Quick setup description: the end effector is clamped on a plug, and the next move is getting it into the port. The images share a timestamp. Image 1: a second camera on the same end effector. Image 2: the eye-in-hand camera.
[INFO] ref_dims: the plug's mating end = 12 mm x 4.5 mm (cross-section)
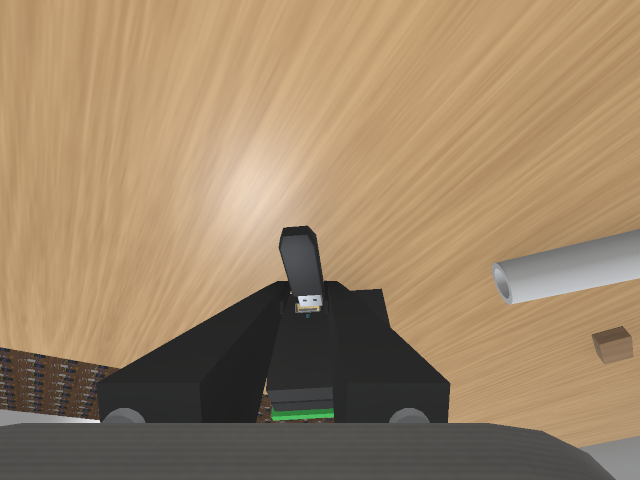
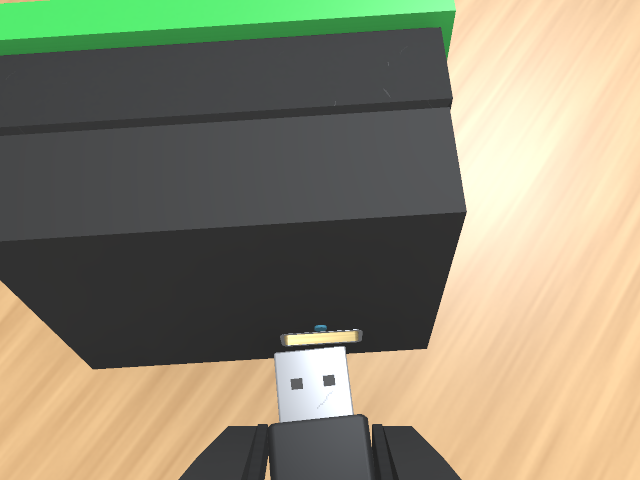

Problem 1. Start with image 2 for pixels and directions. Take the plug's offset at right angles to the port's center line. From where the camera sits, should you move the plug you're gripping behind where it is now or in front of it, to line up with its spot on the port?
In front
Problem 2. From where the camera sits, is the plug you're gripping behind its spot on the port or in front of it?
Behind
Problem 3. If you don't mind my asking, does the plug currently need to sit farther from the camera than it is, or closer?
closer
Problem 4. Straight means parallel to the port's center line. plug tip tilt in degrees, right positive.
-3
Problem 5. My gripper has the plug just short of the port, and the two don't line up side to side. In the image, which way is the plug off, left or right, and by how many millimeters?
Left, 2.1 mm
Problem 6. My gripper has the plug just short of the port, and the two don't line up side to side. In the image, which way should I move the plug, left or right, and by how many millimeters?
Right, 2.1 mm
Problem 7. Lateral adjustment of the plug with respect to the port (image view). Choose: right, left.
Right
